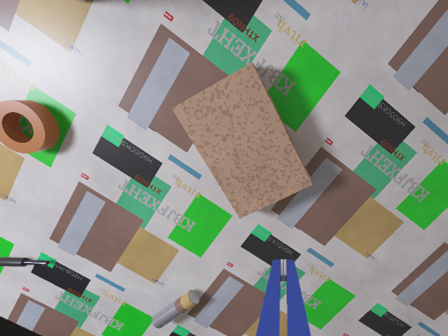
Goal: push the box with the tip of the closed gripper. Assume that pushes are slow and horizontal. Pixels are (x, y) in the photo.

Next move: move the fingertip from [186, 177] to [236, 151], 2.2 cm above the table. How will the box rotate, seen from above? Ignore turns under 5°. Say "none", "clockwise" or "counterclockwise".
none
